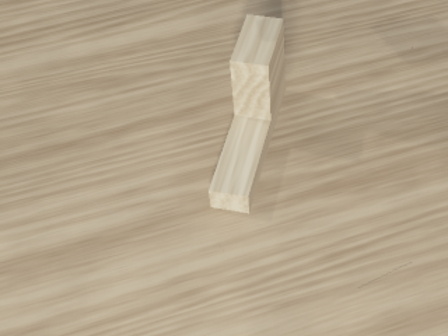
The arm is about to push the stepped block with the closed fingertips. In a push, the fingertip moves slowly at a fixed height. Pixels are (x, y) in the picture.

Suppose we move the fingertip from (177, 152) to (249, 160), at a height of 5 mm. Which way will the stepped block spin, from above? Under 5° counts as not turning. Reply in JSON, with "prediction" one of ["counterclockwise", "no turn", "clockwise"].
{"prediction": "counterclockwise"}
